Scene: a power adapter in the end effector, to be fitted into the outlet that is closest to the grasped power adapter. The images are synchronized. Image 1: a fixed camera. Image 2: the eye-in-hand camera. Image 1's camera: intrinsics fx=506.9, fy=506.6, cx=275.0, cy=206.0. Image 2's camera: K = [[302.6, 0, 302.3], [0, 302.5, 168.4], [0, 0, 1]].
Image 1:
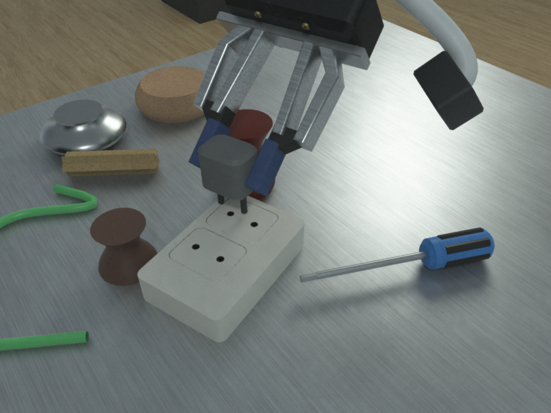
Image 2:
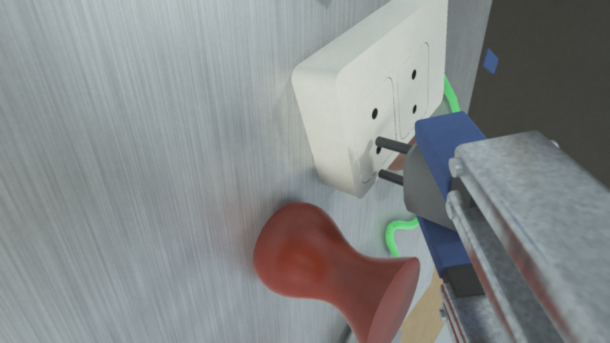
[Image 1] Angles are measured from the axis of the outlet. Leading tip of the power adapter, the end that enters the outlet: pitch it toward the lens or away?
Away

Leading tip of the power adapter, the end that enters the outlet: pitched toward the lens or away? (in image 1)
Toward the lens

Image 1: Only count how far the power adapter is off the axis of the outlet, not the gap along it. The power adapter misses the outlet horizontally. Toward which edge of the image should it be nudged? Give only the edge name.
right

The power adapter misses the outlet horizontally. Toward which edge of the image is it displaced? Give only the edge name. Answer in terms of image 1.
left

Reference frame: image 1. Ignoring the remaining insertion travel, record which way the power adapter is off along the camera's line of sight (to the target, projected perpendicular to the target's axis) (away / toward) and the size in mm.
Away, 9.8 mm

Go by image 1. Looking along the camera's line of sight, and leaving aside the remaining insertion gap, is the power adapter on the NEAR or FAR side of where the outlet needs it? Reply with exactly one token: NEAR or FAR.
FAR
